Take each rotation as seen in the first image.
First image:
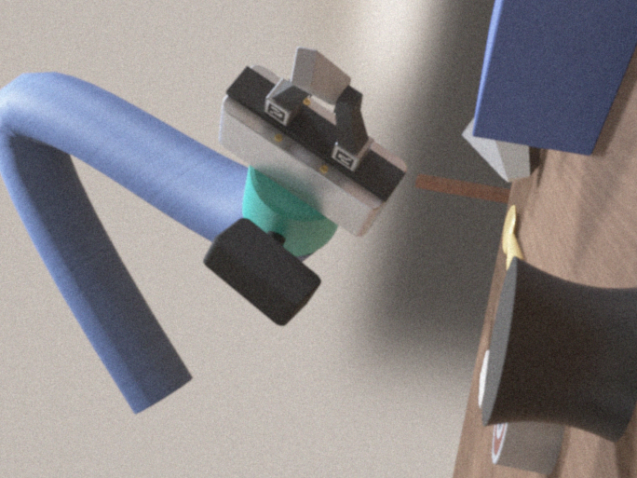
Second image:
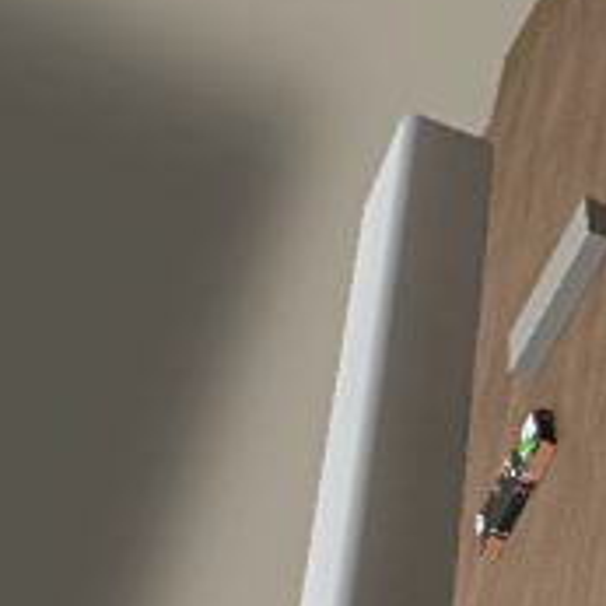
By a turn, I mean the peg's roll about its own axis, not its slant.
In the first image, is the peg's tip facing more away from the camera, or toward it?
toward
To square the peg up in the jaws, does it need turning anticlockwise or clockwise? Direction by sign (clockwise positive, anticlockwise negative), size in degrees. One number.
23
